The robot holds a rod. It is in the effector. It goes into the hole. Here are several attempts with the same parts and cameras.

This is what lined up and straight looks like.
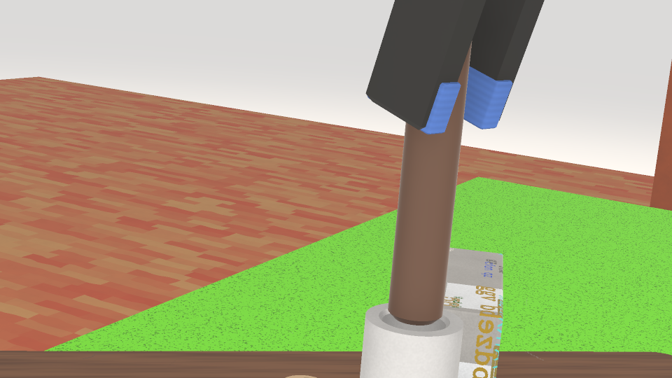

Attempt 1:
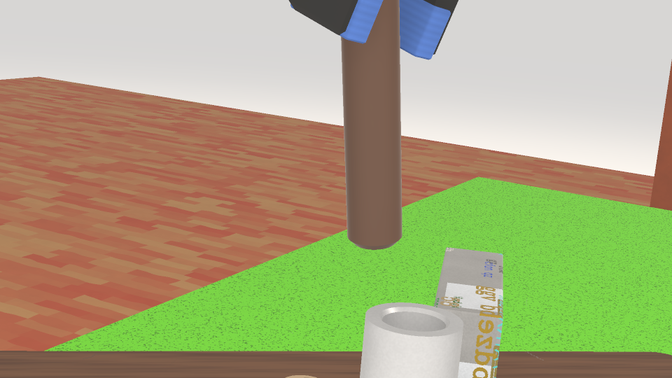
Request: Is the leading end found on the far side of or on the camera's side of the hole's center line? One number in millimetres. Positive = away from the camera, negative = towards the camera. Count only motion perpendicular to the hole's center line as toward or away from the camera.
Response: 2.7

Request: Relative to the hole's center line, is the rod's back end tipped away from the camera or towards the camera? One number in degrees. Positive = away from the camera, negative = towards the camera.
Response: -8

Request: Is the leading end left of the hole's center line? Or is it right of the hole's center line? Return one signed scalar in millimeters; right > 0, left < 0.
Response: -13.5

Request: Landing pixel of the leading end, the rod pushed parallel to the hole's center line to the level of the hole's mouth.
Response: (368, 310)

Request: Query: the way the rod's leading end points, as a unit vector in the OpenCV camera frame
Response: [0.03, 0.94, 0.34]

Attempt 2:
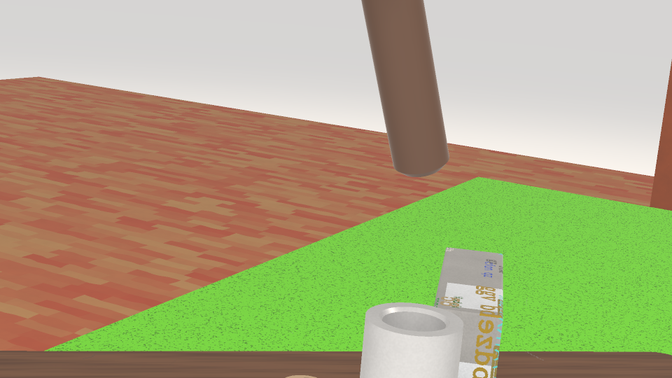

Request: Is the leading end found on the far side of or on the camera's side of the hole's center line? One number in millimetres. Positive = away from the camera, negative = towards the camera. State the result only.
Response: 0.1

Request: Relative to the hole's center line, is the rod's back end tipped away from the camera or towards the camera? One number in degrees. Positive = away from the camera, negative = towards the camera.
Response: -16

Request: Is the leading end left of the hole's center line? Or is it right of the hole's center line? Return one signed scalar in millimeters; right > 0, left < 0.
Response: -2.1

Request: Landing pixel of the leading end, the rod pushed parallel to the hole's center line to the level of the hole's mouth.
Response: (407, 317)

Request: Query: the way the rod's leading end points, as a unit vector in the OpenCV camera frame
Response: [0.20, 0.87, 0.45]

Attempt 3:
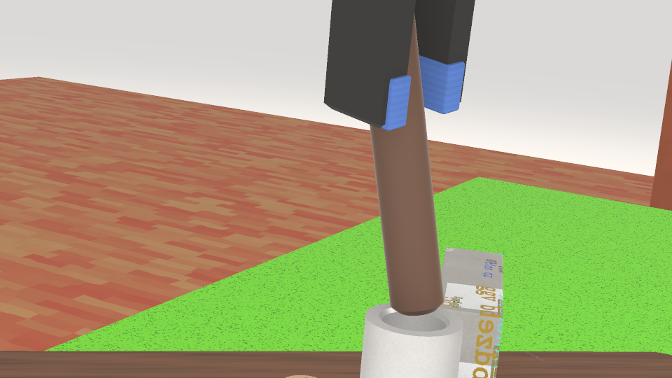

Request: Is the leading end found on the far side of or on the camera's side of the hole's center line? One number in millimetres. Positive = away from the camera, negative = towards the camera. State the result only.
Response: 5.5

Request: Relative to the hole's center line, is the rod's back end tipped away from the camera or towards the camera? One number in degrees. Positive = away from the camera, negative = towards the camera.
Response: -2

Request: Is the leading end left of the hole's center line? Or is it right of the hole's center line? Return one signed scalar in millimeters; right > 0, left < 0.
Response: 0.7

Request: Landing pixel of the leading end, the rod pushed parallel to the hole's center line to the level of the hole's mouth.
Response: (417, 312)

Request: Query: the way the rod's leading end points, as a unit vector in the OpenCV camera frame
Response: [0.12, 0.97, 0.22]

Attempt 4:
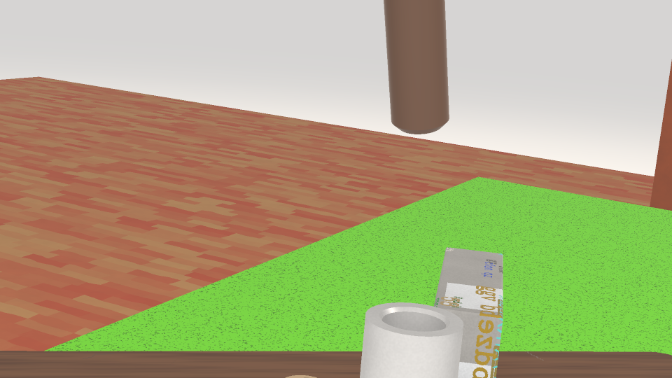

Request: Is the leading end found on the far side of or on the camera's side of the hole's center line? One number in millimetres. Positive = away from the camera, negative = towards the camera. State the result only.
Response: -4.6

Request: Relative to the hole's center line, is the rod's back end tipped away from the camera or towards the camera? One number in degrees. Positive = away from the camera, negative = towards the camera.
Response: -14

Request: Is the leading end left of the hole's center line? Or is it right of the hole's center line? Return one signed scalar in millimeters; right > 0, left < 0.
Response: -3.7

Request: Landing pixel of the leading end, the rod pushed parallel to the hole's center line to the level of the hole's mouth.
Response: (401, 322)

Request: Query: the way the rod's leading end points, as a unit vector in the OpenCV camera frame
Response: [0.08, 0.90, 0.43]

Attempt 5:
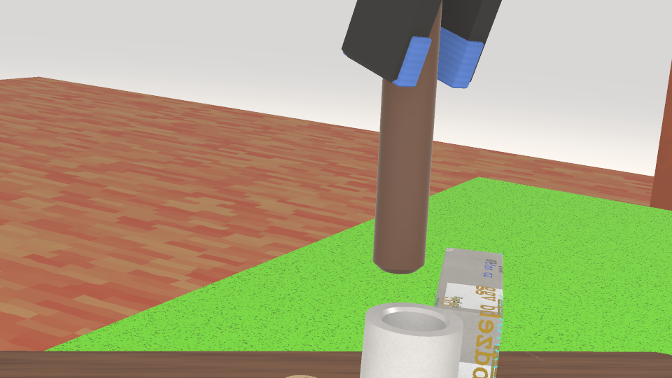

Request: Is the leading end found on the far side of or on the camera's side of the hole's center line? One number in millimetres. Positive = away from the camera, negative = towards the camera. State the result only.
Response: 17.5

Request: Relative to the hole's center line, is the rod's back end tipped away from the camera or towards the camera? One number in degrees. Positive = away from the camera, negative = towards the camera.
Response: -3

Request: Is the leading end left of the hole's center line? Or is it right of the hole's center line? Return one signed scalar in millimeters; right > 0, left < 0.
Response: -6.3

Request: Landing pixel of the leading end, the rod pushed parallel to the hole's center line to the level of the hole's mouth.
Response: (395, 297)

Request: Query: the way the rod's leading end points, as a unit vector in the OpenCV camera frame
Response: [-0.04, 0.97, 0.26]

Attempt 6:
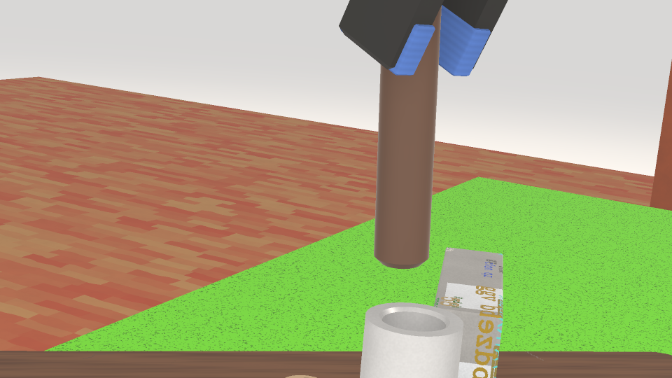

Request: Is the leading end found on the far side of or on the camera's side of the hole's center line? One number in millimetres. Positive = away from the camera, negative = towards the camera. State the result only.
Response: 1.3

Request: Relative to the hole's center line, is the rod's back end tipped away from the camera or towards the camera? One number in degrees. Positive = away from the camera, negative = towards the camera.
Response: -3

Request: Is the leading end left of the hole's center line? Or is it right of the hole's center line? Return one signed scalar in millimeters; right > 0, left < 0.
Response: -5.5

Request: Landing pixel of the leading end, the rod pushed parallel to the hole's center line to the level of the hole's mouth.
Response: (395, 315)

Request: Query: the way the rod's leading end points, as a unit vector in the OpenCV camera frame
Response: [-0.02, 0.97, 0.26]
